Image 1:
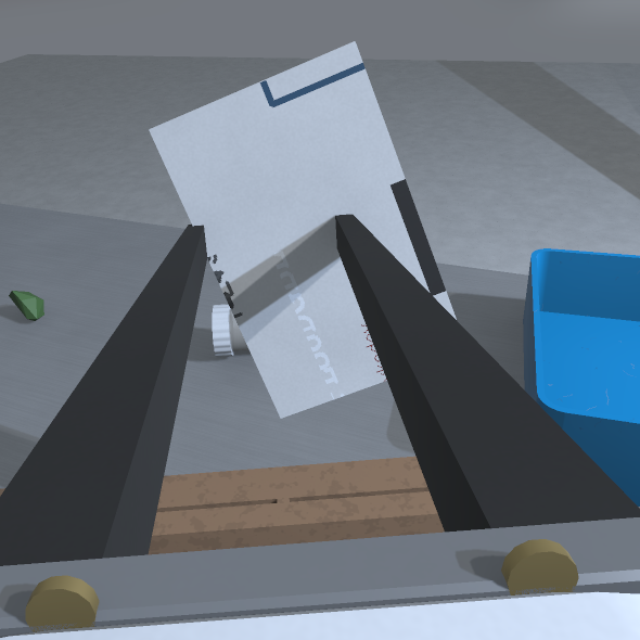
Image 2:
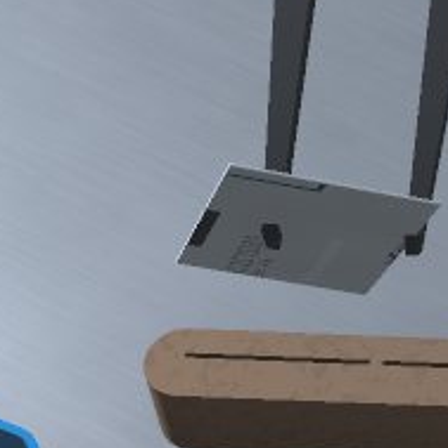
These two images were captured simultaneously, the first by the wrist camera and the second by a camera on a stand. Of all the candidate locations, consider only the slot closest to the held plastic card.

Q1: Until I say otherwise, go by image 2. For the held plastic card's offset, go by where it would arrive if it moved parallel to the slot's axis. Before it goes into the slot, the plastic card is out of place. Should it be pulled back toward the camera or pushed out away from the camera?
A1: Pulled back
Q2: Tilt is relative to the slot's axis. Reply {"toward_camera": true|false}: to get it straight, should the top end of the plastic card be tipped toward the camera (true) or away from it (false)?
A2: {"toward_camera": false}
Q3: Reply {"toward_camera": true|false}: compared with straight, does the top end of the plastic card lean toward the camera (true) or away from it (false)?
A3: {"toward_camera": true}
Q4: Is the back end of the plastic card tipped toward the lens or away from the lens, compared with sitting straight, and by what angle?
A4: Toward the lens, 17°
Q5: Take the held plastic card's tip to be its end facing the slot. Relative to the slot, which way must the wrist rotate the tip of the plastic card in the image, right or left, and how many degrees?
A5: Right, 13 degrees
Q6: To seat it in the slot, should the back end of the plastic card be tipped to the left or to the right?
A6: left
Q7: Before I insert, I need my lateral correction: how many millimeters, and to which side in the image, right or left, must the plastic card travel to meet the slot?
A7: 3 mm, left
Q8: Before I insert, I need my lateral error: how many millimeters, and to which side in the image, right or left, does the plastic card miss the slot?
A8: 3 mm, right
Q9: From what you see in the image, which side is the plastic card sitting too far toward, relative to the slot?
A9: The right
